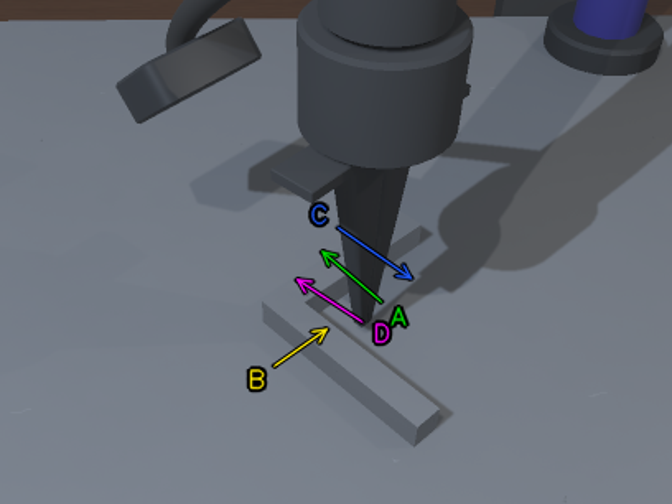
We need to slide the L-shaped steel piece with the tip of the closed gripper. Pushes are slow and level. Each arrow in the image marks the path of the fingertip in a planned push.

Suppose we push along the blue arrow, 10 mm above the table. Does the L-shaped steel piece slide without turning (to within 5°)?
No

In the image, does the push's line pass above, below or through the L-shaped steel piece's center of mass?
Above it

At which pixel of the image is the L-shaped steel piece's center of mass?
[350, 314]

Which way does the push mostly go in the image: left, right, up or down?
right

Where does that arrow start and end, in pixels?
From [338, 227] to [410, 277]
